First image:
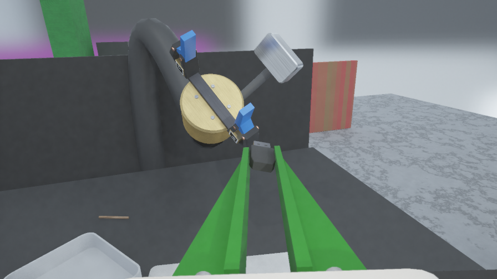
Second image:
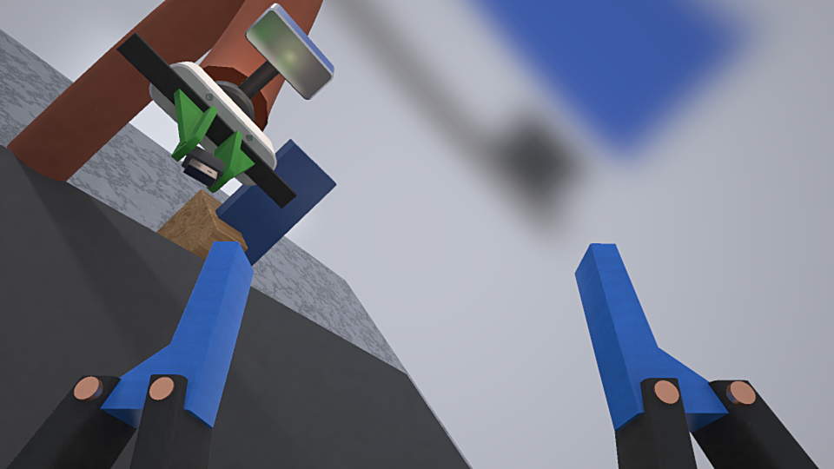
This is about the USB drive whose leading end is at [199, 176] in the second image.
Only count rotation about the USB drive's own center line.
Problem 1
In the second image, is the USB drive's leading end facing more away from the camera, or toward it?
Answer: toward

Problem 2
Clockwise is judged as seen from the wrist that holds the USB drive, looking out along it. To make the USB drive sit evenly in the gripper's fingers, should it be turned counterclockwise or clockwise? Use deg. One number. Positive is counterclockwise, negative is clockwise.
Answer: 13.6

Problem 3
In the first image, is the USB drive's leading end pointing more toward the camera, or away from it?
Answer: away

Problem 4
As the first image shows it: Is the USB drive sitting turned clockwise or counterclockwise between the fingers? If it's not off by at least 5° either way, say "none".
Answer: clockwise
